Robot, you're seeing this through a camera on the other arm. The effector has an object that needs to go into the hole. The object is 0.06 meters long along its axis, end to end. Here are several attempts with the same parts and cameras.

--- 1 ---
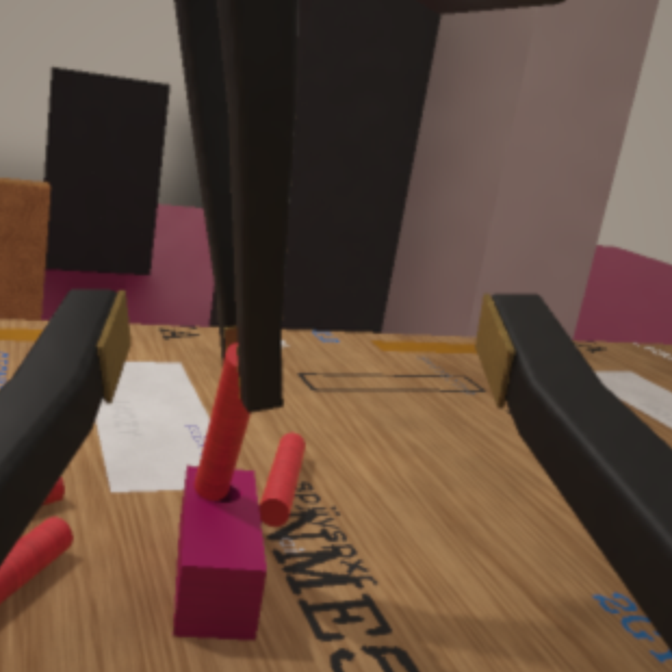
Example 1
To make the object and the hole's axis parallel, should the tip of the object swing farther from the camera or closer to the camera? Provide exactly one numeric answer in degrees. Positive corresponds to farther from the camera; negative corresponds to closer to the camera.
-21
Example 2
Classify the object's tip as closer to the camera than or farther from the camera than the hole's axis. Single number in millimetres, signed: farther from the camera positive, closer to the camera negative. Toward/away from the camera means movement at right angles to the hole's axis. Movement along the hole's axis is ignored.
-1.4
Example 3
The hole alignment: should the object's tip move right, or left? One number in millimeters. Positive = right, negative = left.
3.9
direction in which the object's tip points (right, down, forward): [-0.23, 0.79, 0.57]

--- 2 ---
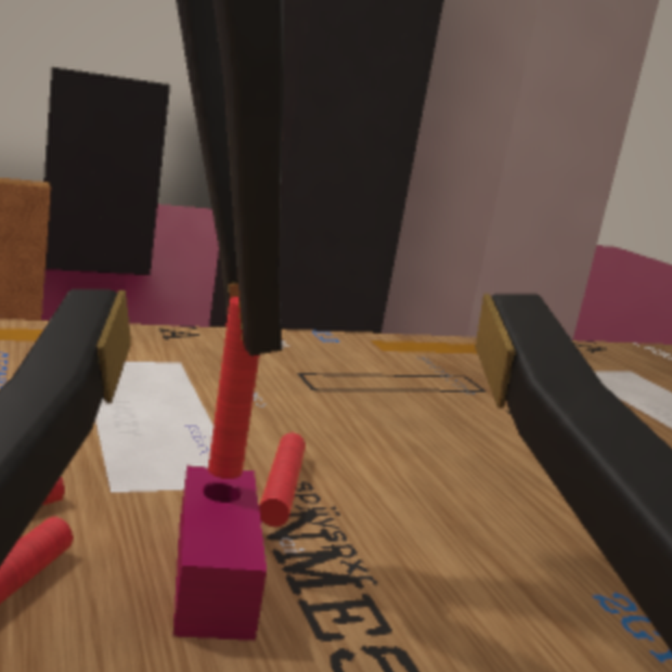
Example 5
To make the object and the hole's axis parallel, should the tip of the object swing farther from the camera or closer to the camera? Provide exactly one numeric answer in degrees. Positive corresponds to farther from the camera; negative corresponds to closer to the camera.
0
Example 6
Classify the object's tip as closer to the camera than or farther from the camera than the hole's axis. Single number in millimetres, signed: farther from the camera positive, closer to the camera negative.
0.0
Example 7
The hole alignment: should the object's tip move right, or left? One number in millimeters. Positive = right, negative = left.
0.0
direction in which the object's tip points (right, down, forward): [-0.14, 0.96, 0.25]

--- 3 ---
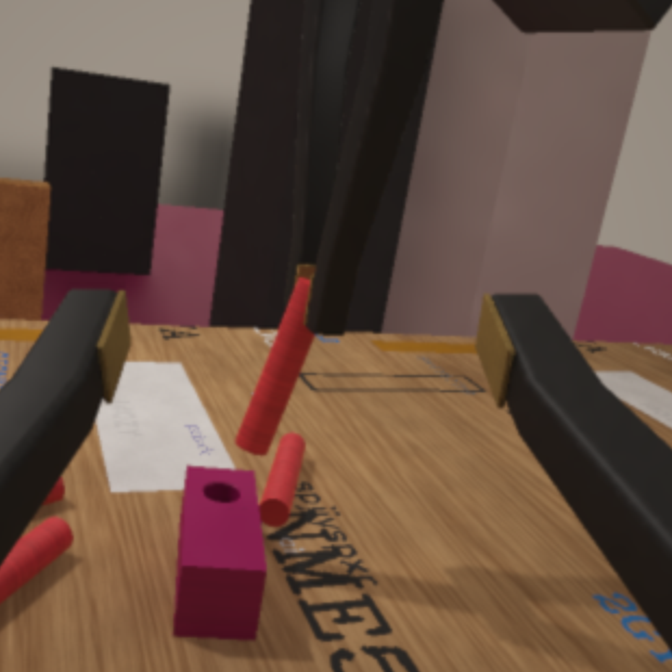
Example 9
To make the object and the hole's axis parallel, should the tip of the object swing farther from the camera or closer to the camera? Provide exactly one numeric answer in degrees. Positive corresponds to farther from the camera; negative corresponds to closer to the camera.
4
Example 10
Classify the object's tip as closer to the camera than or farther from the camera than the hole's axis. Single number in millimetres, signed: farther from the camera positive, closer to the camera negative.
2.3
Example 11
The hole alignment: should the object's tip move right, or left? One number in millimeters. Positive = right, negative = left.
-7.7
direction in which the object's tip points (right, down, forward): [-0.36, 0.92, 0.17]

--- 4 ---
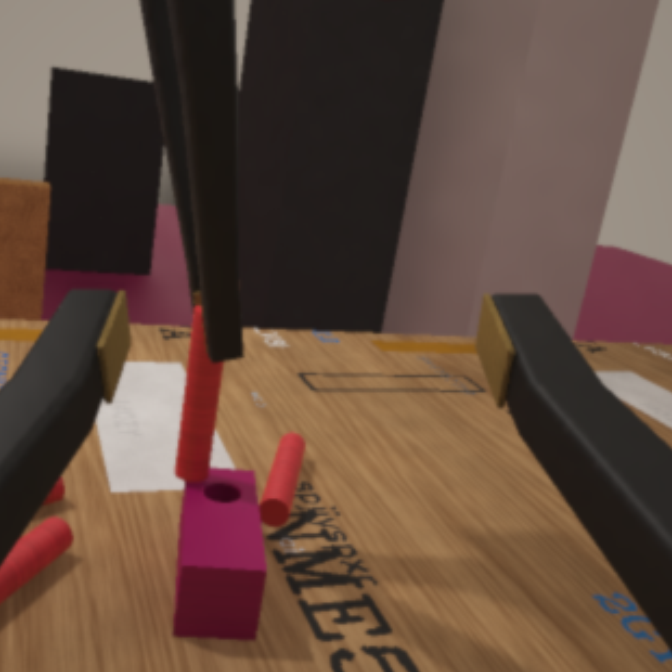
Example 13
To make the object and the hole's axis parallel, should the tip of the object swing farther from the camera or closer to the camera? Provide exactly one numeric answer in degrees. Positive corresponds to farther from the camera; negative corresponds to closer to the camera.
0
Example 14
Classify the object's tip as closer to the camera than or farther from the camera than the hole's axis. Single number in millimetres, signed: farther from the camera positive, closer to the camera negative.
6.2
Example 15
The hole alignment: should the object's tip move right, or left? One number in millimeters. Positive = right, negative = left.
11.4
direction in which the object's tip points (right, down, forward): [-0.14, 0.96, 0.25]

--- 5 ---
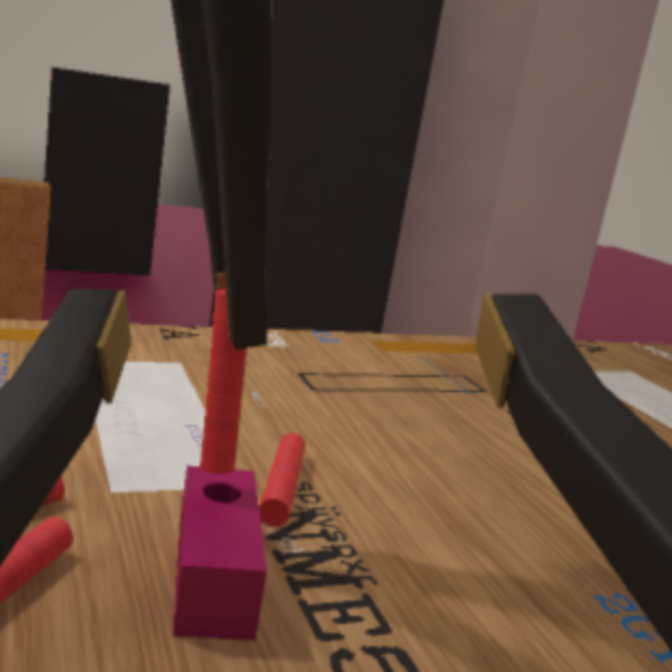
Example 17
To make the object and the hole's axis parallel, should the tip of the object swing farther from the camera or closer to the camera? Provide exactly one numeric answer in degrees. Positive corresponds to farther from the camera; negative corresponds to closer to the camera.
7
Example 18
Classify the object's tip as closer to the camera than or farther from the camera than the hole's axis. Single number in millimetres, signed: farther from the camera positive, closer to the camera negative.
-0.6
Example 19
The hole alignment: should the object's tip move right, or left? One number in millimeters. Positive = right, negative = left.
2.8
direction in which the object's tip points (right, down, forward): [-0.10, 0.99, 0.12]

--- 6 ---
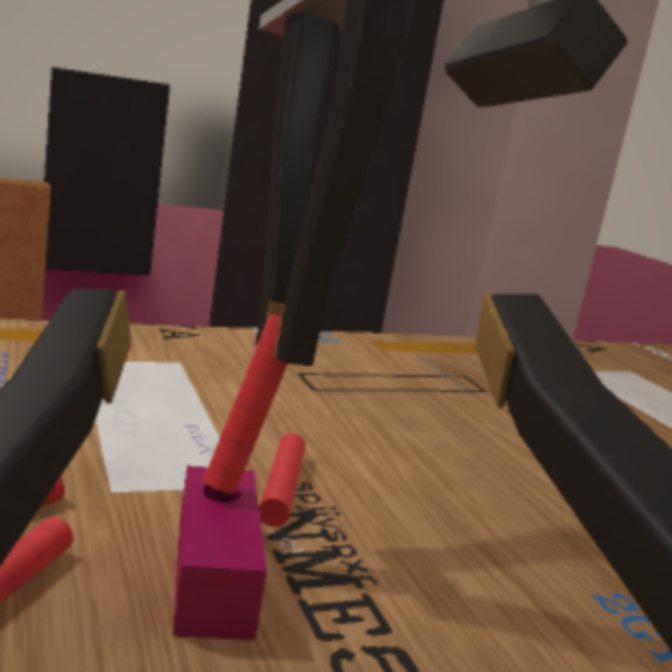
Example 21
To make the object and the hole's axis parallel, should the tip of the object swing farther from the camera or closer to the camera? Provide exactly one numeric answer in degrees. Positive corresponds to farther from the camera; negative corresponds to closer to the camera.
14
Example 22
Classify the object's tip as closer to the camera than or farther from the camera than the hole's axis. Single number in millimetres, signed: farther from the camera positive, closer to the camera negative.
-3.1
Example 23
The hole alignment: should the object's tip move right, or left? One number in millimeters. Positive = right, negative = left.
1.2
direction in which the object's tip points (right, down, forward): [-0.38, 0.93, -0.01]

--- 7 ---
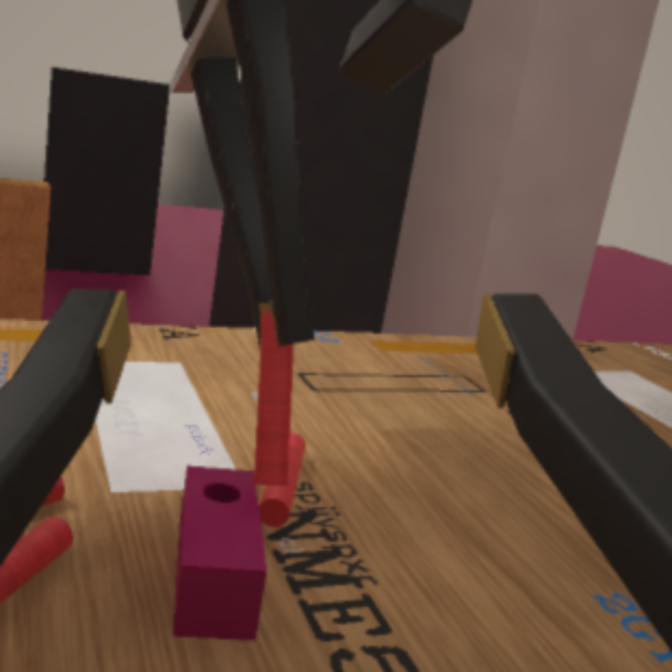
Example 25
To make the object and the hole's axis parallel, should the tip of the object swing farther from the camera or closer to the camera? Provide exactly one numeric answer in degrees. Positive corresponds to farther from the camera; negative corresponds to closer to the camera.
24
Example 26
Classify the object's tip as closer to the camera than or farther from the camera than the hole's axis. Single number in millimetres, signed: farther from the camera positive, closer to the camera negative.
4.3
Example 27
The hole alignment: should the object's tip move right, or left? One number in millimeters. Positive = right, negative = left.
-16.3
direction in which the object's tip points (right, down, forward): [-0.04, 0.98, -0.17]

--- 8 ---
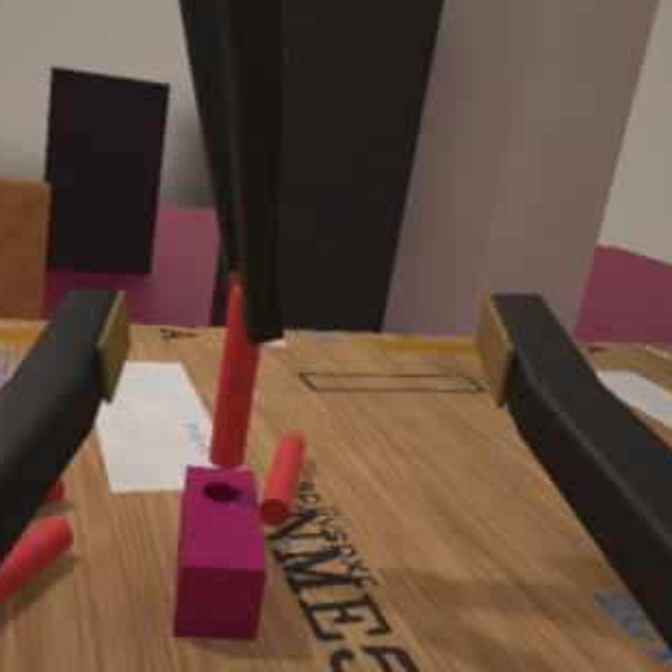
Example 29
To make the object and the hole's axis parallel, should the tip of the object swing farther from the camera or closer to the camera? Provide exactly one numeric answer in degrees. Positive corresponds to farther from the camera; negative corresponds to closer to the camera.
0
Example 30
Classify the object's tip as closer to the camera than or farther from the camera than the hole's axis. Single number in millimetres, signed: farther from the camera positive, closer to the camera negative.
0.1
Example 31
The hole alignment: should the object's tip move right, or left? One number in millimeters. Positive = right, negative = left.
0.2
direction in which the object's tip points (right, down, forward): [-0.15, 0.96, 0.25]
